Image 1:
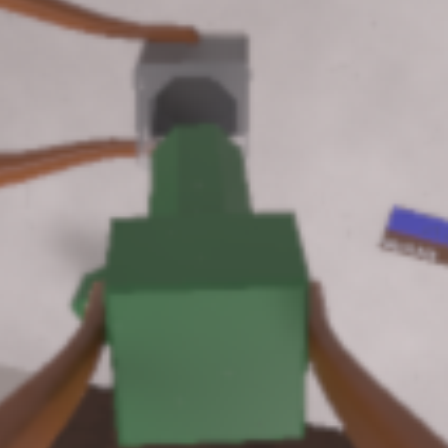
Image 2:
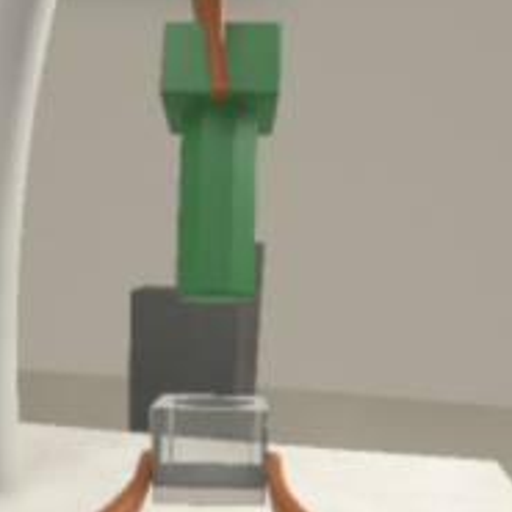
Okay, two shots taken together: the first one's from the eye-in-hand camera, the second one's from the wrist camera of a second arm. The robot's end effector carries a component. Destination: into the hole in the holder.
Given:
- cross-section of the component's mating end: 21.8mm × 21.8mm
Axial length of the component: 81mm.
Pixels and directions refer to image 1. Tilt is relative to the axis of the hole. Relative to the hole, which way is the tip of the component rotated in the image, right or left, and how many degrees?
Left, 3 degrees
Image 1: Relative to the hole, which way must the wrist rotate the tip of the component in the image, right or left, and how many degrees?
Right, 3 degrees
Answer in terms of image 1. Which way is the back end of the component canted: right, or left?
It's canted right.
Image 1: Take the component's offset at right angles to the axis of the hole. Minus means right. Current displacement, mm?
-2 mm
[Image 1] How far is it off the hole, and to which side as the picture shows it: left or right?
2 mm to the right
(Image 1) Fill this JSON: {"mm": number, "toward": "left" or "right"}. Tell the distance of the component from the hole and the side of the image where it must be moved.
{"mm": 2, "toward": "left"}
